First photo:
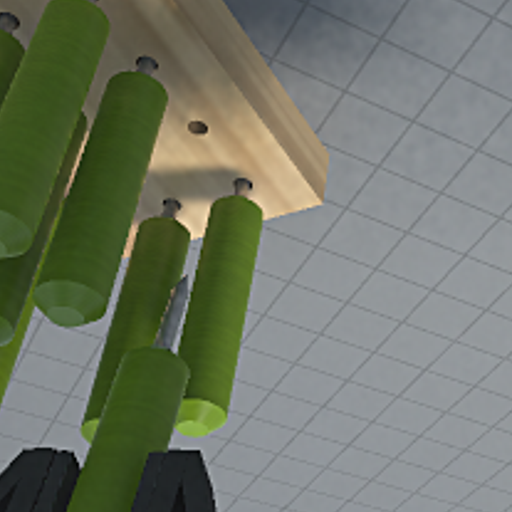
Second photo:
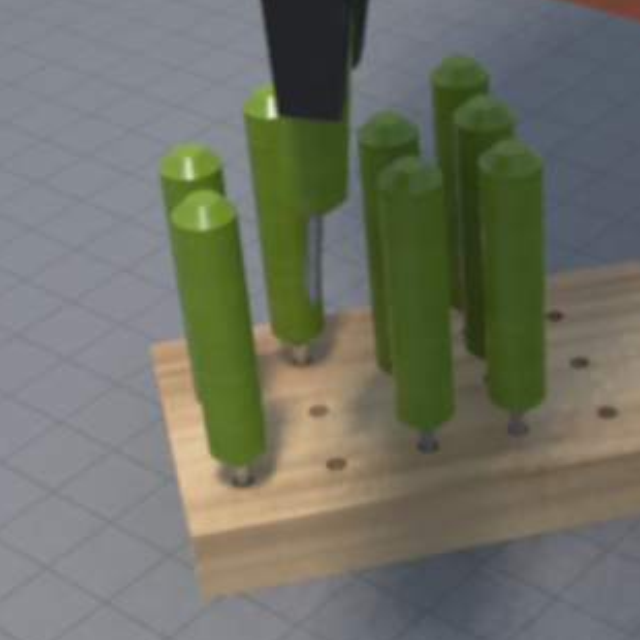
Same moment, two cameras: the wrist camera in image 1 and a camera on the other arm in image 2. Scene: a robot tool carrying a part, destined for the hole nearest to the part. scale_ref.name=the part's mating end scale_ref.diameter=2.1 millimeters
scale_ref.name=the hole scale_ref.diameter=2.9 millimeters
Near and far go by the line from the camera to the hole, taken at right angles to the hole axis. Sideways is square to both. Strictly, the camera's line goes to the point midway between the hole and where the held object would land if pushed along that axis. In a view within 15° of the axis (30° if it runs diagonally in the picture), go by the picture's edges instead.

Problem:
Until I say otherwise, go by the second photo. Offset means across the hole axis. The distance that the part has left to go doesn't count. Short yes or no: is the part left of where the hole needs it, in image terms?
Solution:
Yes
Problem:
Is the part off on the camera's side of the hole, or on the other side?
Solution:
the camera's side
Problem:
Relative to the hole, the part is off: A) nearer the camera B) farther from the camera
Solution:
A
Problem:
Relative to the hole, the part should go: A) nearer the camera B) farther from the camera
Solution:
B
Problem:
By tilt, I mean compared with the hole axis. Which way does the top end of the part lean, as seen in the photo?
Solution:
Right
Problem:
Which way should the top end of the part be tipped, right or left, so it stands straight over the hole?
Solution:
It should be tipped left.
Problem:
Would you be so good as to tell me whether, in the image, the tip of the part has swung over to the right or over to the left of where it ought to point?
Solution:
It has swung 6° over to the left.
